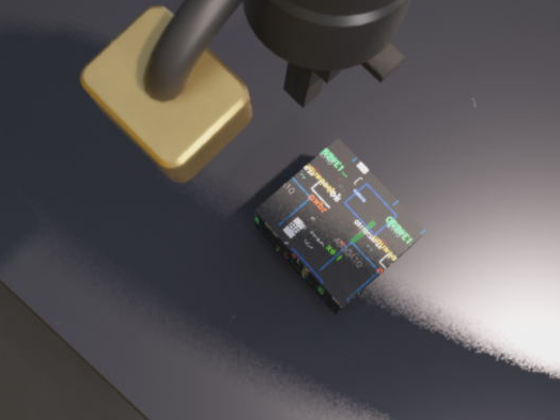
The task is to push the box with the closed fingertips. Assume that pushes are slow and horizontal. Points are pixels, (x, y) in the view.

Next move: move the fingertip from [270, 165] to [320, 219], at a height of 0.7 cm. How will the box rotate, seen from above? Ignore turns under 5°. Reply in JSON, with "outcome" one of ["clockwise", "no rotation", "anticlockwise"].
{"outcome": "no rotation"}
